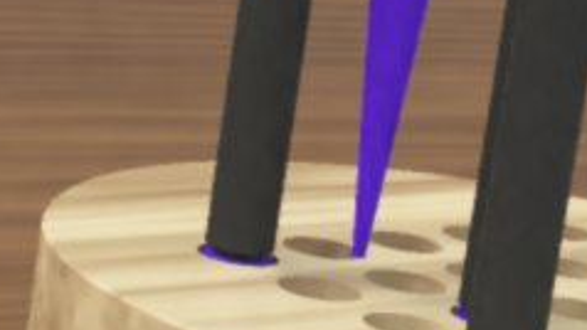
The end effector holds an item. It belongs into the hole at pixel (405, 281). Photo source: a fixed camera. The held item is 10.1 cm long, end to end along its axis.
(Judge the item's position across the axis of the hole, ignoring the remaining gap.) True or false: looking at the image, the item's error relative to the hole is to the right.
False
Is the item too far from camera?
Yes
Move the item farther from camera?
No
